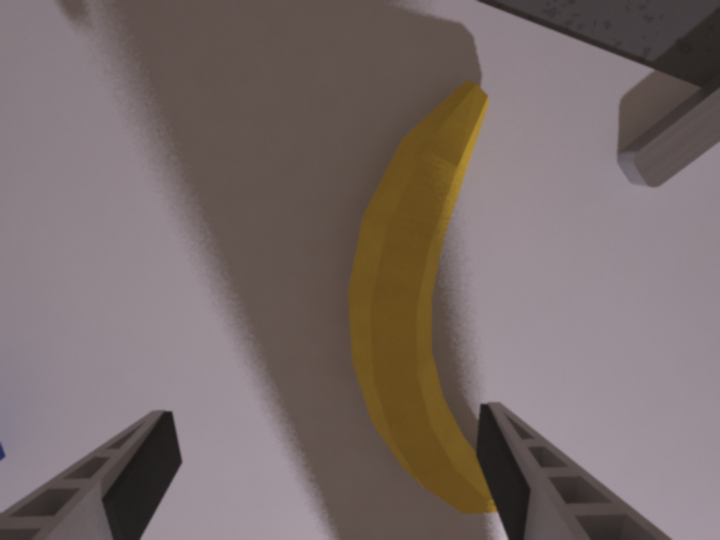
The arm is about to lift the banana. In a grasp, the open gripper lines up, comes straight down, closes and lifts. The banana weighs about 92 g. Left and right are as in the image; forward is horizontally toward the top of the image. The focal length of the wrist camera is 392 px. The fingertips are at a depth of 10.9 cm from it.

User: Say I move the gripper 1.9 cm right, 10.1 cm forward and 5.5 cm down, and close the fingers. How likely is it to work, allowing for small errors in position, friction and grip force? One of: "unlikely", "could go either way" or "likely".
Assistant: unlikely

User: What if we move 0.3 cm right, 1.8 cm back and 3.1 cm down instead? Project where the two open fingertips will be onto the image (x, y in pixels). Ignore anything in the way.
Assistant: (229, 418) and (455, 412)

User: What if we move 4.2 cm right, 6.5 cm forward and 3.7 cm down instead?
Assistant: (333, 185) and (593, 179)

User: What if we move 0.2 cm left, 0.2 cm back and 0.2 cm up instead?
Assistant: (168, 449) and (470, 441)

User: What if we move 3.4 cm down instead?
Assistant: (219, 369) and (449, 364)

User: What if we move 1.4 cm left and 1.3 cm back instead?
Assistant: (135, 474) and (423, 467)

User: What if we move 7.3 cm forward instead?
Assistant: (132, 166) and (507, 157)

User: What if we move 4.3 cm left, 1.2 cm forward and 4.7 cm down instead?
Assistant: (114, 324) and (331, 319)

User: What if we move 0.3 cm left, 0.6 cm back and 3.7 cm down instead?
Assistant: (216, 378) and (439, 372)
